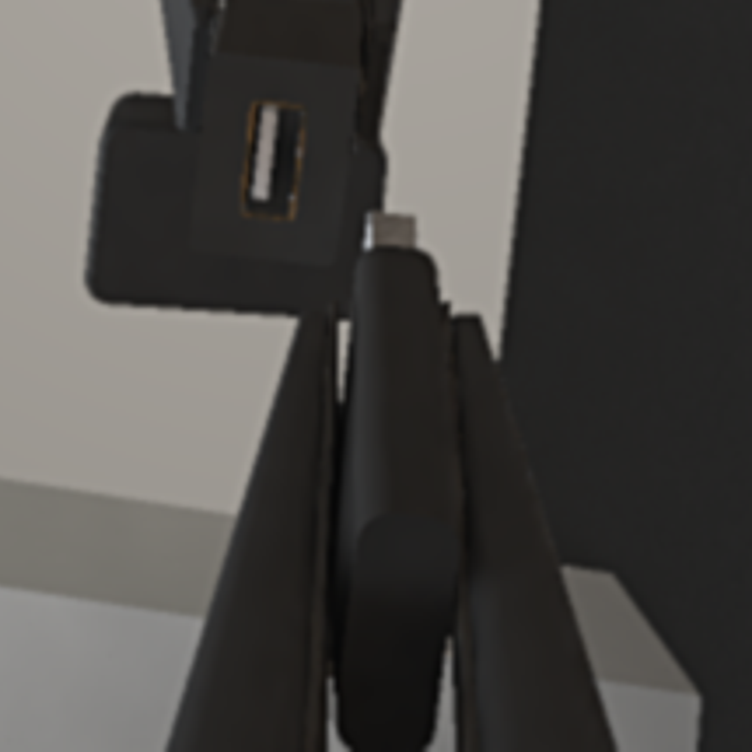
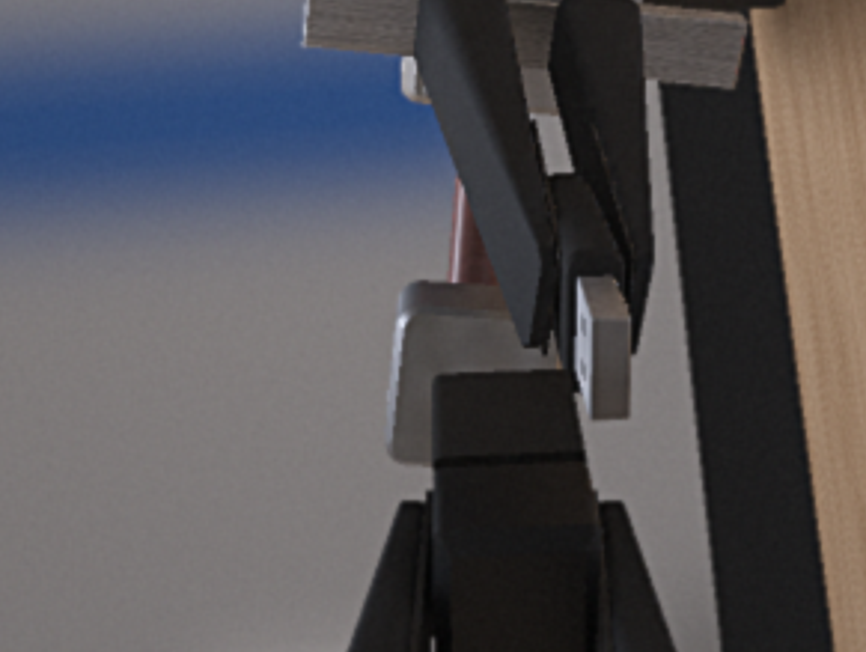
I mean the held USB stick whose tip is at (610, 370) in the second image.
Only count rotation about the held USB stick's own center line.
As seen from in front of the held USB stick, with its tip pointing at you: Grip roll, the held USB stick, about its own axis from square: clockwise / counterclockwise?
Counterclockwise
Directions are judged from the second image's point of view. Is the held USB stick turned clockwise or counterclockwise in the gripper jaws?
Counterclockwise
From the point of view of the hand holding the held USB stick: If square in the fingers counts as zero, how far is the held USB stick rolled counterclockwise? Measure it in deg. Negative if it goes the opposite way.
-6.9
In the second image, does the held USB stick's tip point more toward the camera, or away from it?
Toward
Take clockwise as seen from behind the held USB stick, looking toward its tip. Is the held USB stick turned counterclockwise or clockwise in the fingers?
Clockwise
